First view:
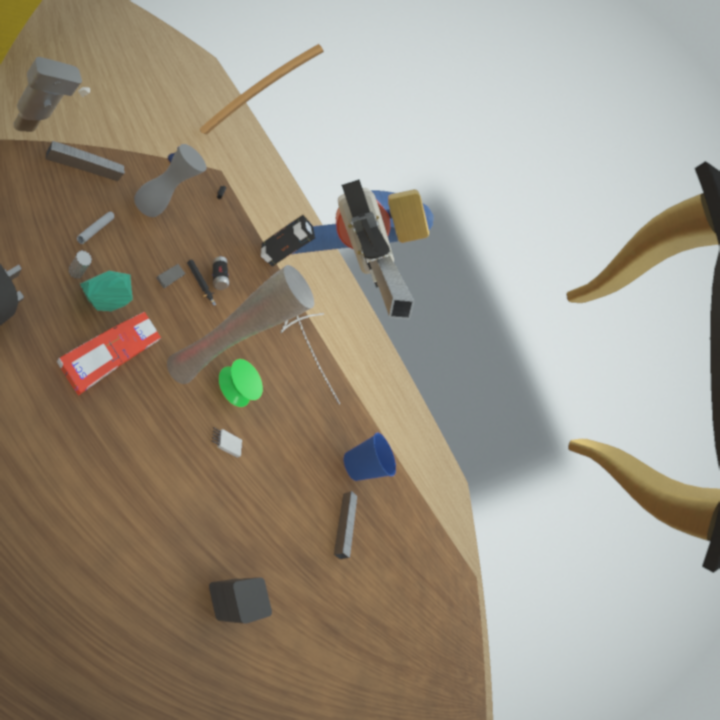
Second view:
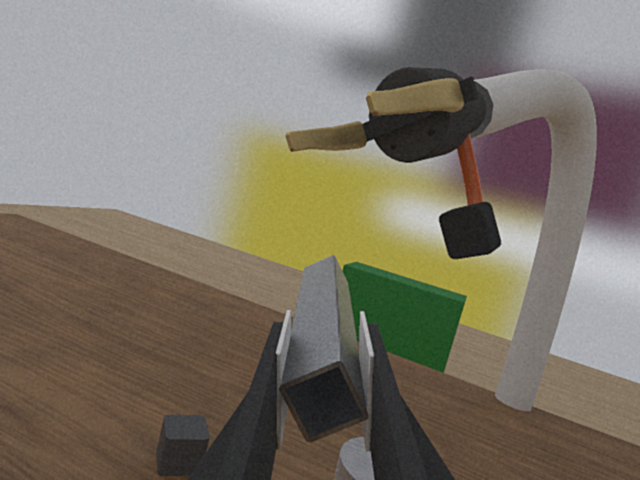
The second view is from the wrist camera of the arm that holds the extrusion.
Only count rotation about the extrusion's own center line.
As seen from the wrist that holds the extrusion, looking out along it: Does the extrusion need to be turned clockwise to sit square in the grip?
yes
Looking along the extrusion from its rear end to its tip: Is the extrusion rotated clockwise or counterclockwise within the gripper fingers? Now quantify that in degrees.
counterclockwise, 26°
